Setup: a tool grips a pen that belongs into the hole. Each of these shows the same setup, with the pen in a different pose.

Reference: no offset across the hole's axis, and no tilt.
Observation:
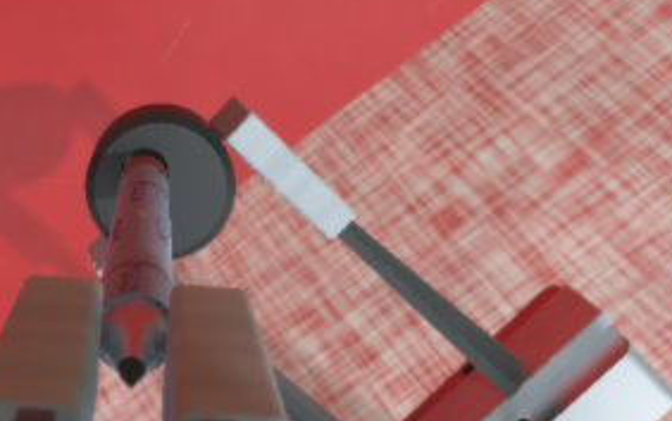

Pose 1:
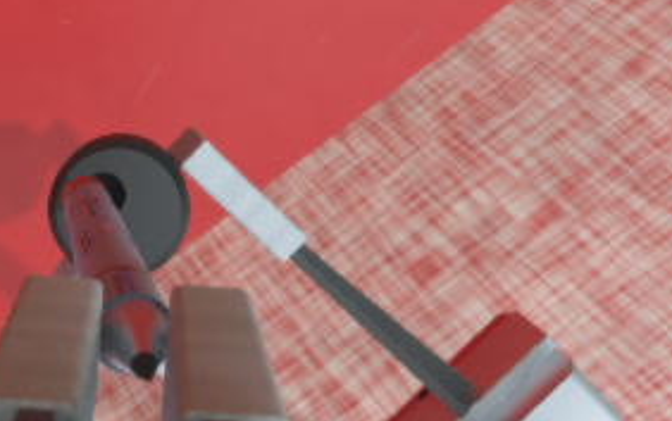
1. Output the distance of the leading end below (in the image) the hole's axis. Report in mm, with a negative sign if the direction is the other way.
-1.9

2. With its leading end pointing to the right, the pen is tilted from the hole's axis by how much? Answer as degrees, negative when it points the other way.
-6.4

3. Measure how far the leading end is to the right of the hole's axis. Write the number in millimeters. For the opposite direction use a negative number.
-3.2

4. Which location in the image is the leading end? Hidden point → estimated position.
(84, 198)

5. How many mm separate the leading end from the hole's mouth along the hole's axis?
Can't tell exactly when looking along the axis: roughly 5 to 34 mm. A look from the side would settle it.
